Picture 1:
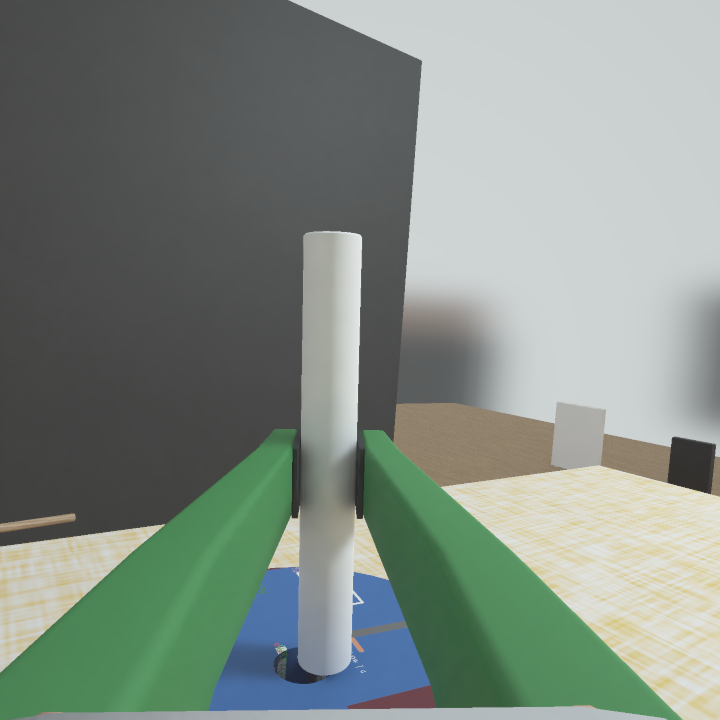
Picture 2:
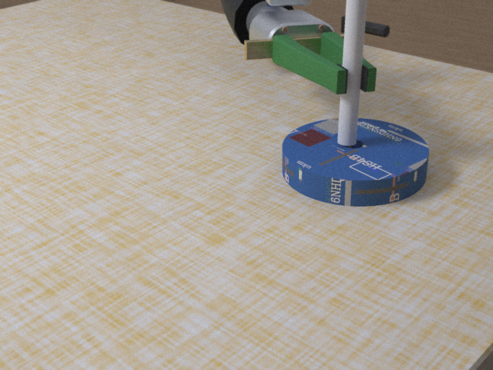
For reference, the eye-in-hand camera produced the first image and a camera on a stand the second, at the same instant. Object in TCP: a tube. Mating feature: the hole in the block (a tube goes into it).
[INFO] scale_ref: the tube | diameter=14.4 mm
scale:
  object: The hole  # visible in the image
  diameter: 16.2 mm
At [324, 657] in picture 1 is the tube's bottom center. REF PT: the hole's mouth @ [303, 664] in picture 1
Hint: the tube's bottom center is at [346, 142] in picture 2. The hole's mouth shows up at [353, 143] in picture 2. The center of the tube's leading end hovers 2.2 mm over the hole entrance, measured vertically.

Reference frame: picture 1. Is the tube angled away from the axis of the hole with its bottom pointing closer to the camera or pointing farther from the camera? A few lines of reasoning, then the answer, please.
Bottom at [324, 657]
50 mm back along its center line: [328, 477]
If it were straight, that would be at [337, 474]
The difference has a component of 2.8 px closer to the camera
At about 1.01 px/mm, that's 2.8 / 1.01 = 2.8 mm
Its top leans asin(2.8 / 50) = 3° that way, so its bottom points farther from the camera
So: Farther
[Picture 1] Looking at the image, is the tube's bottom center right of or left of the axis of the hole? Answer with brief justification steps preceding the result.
Bottom at [324, 657], hole at [303, 664]
Gap along the axis ≈ 2.2 mm
Pushed straight in, it lands at [323, 665]
Its miss has a component of 20.5 px right
Scale that way ≈ 3.72 px/mm
Offset = 20.5 / 3.72 = 5.5 mm
So: Right
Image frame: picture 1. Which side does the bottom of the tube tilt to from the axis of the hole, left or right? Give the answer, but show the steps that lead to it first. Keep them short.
Bottom at [324, 657]
50 mm back along its center line: [328, 477]
If it were straight, that would be at [337, 474]
The difference has a component of 9.0 px left
At about 3.82 px/mm, that's 9.0 / 3.82 = 2.4 mm
Its top leans asin(2.4 / 50) = 3° that way, so its bottom points right
So: Right
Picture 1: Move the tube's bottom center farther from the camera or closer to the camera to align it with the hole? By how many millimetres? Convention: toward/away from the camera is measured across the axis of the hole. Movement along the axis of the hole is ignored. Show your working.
Picture 1: bottom at [324, 657], hole at [303, 664]
Picture 2: bottom at [346, 142], hole at [353, 143]
Let g be the gap along the axis, d the offset away from picture 1's camera, and s the offset to the right in picture 1
s ≈ 5.5 mm
In picture 1 it looks 1.9 mm out along the axis: 0.84 g + 0.54 d - 0.01 s = 1.9
In picture 2 it looks 1.0 mm out along the axis: 0.91 g - 0.39 d - 0.17 s = 1.0
Solving: g = 2.2 mm, d = 0.2 mm
So: 0.2 mm closer
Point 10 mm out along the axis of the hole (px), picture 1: [305, 628]
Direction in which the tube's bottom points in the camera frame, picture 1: [-0.03, 0.99, 0.11]
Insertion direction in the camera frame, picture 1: [-0.07, 1.00, 0.05]
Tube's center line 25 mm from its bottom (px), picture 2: [348, 111]
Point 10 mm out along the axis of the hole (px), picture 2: [353, 132]
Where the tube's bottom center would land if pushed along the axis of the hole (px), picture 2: [346, 144]
